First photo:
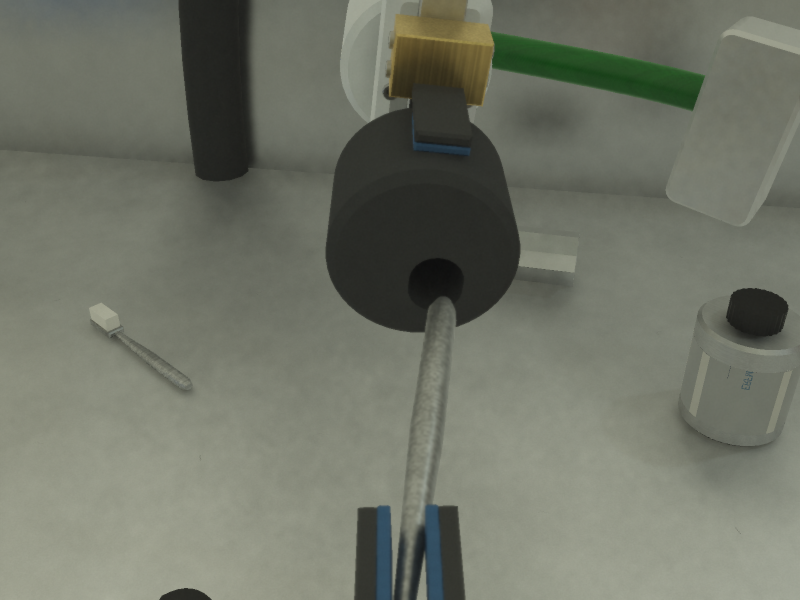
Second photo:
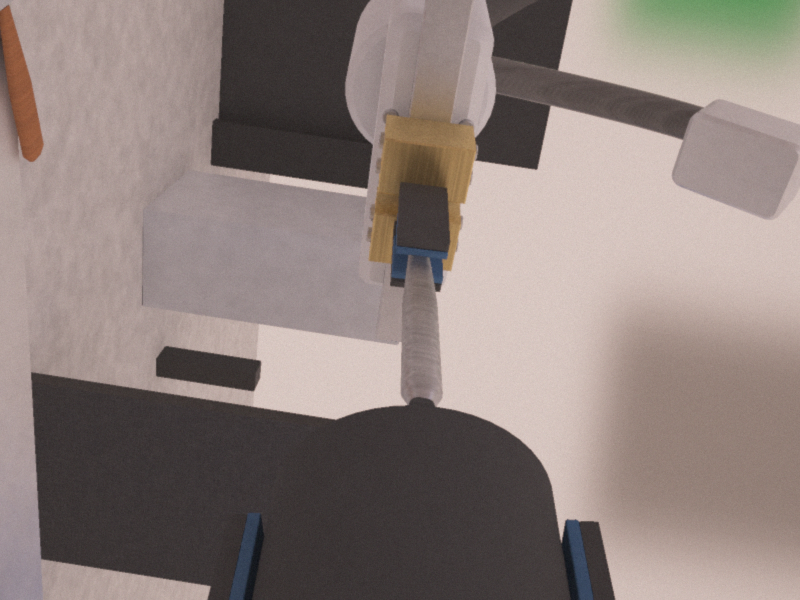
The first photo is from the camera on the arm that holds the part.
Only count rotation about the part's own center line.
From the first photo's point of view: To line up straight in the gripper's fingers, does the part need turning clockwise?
Yes
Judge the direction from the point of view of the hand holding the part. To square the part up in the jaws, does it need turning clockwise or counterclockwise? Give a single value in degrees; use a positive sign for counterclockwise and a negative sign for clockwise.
-4.9
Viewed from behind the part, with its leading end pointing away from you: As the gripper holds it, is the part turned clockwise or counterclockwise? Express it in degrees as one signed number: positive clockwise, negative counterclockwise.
-4.9
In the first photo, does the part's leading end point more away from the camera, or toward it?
Away
